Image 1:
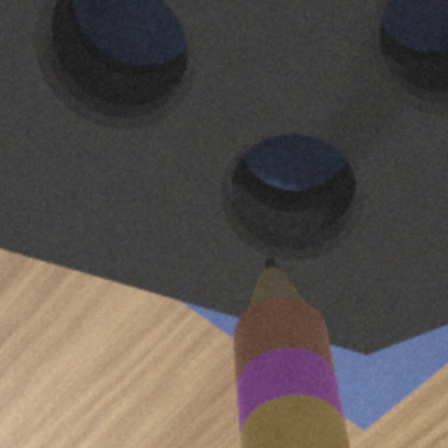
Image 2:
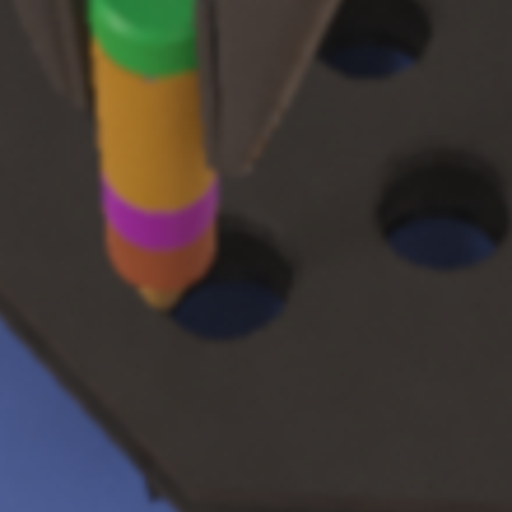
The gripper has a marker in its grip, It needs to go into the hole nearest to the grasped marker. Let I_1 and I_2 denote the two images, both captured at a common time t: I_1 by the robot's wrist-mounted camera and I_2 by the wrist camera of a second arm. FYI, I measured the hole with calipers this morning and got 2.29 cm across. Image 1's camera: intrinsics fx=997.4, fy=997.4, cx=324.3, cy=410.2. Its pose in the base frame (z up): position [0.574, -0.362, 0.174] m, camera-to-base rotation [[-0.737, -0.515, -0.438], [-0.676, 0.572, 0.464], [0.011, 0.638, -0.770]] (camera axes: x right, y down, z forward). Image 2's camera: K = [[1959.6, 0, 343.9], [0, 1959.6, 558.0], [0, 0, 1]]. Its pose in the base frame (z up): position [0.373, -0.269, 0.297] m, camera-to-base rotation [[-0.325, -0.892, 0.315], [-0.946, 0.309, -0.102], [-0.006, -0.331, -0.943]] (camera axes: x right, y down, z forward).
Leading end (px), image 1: (270, 260)
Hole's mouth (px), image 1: (293, 198)
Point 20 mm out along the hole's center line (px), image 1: (291, 256)
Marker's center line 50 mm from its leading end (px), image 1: (293, 439)
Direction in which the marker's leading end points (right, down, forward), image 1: [-0.11, -0.63, 0.77]
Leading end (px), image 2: (162, 309)
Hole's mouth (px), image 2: (222, 272)
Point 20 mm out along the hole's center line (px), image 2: (214, 210)
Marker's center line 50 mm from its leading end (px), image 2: (159, 158)
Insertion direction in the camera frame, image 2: [0.01, 0.33, 0.94]
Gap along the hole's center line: 2.4 mm
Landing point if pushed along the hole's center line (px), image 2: (163, 316)
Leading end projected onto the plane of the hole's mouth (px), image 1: (270, 254)
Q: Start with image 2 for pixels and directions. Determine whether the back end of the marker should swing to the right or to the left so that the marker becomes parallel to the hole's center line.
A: Left
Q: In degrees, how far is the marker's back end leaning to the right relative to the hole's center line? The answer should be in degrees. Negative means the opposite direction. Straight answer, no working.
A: 4.6
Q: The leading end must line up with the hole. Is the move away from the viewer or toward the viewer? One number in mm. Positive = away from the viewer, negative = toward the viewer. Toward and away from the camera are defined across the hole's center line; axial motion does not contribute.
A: 6.1
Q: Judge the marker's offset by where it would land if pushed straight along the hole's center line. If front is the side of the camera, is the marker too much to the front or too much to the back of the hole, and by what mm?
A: Too much to the front, 6.1 mm.
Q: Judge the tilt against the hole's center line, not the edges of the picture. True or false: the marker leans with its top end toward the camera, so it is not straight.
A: True
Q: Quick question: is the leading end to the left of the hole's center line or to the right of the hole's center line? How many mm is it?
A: Left, 10.6 mm
